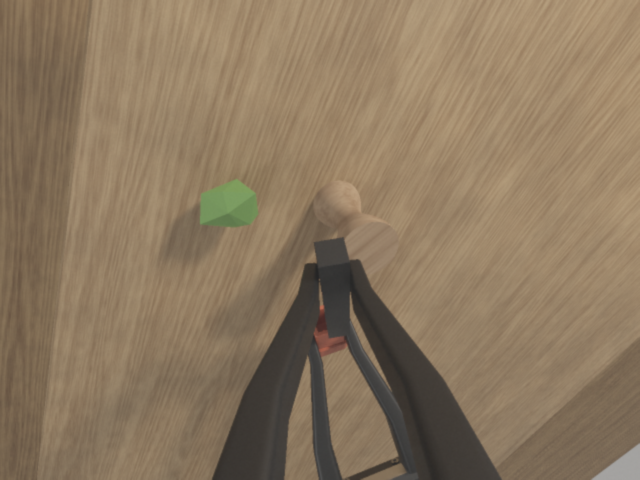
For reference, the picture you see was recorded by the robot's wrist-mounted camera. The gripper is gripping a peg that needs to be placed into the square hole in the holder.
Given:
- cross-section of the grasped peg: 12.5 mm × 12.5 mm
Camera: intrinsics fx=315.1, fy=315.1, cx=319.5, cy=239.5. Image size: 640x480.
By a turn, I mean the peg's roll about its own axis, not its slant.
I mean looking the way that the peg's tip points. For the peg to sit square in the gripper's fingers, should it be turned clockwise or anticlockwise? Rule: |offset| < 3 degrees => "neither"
clockwise
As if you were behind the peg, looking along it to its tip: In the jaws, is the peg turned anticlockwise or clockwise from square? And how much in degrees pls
6 degrees anticlockwise
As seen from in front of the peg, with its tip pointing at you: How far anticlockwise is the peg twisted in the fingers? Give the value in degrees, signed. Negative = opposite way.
-6
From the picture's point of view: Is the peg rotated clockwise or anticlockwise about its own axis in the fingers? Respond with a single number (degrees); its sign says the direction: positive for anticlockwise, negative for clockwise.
6
